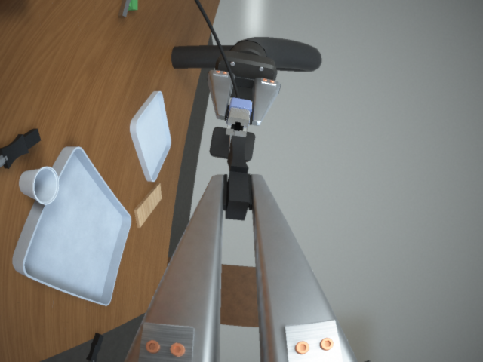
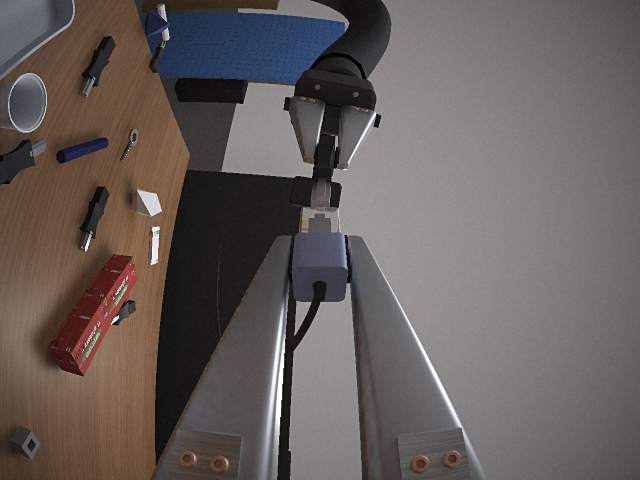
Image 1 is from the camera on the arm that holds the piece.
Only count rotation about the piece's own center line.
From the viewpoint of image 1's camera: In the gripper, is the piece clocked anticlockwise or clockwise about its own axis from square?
Clockwise
